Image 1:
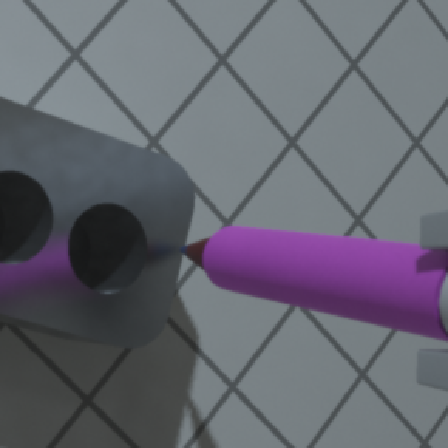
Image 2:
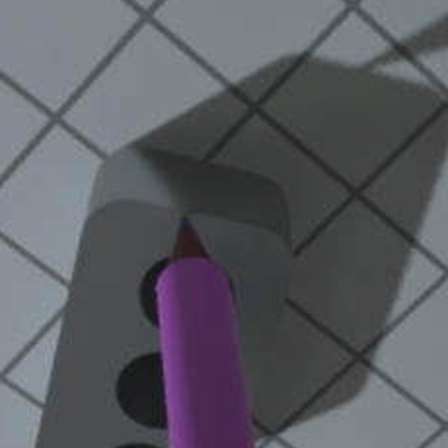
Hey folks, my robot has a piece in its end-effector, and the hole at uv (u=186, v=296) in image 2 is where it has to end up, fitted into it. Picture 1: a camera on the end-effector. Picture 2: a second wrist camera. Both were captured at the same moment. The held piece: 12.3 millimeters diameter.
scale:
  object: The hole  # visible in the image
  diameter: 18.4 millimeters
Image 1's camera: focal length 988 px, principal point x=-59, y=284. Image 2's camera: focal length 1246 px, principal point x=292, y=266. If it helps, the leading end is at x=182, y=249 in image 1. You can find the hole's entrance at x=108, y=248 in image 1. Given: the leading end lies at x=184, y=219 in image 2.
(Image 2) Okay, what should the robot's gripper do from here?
Swing the piece's back end 6° to the left and 7° nearer to the camera, pivoting on its leading end. Shift the piece 16.7 mm further from the camera. Then push it straight in.
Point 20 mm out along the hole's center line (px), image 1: x=161, y=245
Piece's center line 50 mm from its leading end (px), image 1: x=322, y=272
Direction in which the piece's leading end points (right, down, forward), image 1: [-0.21, -0.11, 0.97]
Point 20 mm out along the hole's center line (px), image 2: x=183, y=350
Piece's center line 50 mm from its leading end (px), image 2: x=206, y=395
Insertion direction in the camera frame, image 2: [-0.04, -0.46, 0.89]
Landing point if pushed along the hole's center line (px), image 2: x=184, y=216
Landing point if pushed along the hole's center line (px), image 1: x=179, y=249
